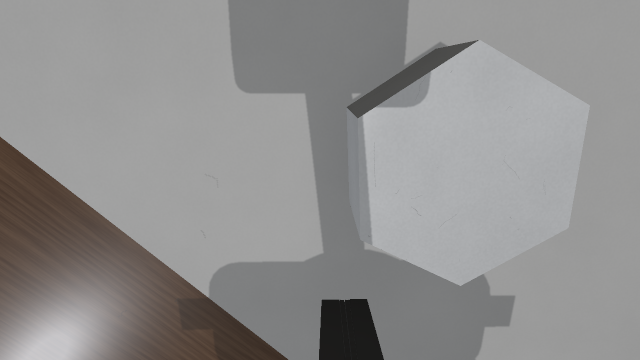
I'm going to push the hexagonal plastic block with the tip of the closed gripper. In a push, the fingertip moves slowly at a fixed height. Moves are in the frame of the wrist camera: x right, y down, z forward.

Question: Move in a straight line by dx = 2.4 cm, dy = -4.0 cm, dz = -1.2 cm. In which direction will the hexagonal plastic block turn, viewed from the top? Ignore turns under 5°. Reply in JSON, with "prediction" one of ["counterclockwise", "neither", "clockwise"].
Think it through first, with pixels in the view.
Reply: The push goes from [343, 320] to [422, 207].
In the view, it goes mostly up.
The center of mass is at [447, 162]. Projected to the push's height, it's at [452, 165].
The push's line passes through the center of mass.
Pushing up, through the center of mass, slides it with almost no turn.
Answer: {"prediction": "neither"}

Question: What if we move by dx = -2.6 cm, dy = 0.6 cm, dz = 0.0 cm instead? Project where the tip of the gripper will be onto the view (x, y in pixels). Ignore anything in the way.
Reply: [268, 337]

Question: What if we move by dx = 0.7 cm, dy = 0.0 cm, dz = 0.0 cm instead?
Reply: [362, 320]

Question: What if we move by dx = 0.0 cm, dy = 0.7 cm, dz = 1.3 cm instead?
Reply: [341, 324]

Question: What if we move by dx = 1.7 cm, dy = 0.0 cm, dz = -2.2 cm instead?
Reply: [408, 353]

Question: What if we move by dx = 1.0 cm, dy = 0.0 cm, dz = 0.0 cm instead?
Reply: [372, 319]
